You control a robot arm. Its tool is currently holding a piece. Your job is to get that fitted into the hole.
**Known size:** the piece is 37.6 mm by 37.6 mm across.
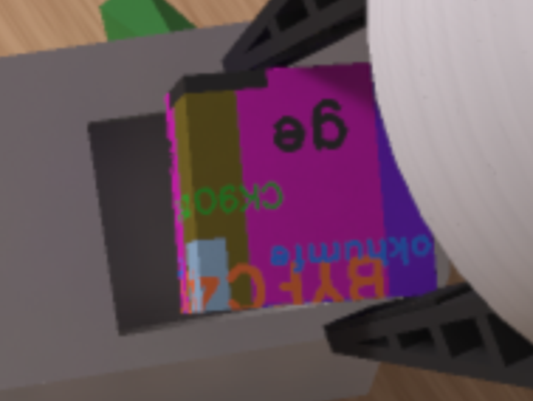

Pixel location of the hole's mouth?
[208, 213]
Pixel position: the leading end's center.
[281, 196]
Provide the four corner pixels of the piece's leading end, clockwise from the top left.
[165, 96], [380, 80], [398, 296], [182, 313]
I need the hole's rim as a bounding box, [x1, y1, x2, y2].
[86, 91, 328, 336]
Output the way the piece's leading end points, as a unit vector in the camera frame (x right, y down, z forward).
[-0.03, 0.05, 1.00]
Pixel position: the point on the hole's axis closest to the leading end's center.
[233, 212]
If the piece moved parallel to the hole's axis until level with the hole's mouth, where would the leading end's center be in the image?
[253, 198]
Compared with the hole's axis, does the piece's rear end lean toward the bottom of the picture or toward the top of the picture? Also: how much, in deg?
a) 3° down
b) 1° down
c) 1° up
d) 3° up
d
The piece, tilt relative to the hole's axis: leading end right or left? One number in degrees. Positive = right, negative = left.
3
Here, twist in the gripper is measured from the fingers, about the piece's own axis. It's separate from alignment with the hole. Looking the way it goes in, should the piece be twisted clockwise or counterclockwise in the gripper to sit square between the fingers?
It should be twisted counterclockwise in the gripper.
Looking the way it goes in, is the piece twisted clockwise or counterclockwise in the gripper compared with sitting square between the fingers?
It's twisted clockwise in the gripper.
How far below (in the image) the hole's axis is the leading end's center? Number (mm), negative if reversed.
-2.8
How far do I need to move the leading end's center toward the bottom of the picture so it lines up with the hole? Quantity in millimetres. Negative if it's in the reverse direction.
2.8
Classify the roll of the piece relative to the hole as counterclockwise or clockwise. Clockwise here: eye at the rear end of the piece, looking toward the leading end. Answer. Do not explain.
Clockwise
